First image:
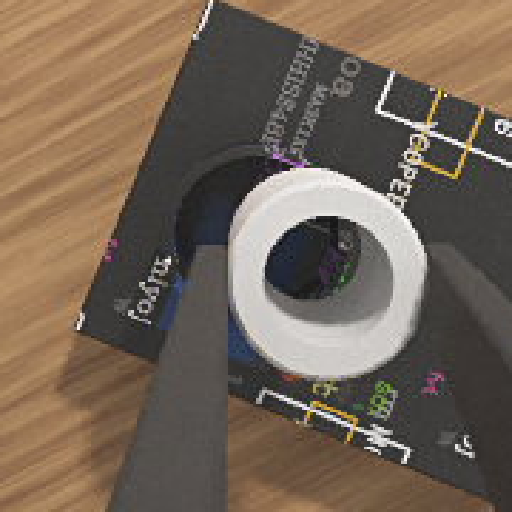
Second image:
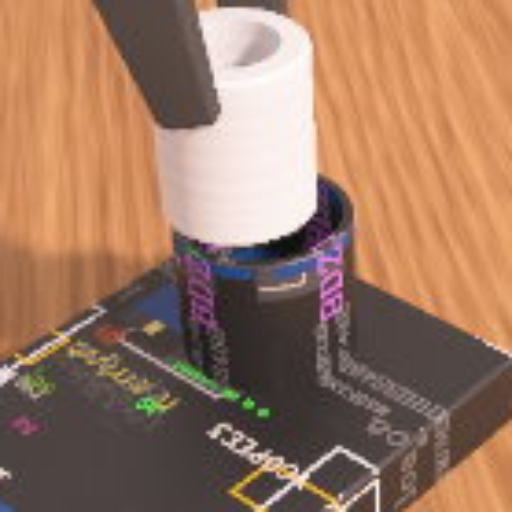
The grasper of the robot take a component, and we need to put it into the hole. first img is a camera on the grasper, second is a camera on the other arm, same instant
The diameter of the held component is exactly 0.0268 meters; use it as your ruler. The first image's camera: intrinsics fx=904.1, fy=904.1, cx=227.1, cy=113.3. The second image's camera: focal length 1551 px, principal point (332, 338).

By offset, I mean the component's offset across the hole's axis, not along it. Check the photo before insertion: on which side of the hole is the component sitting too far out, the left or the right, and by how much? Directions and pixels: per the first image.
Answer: The right, 9 mm
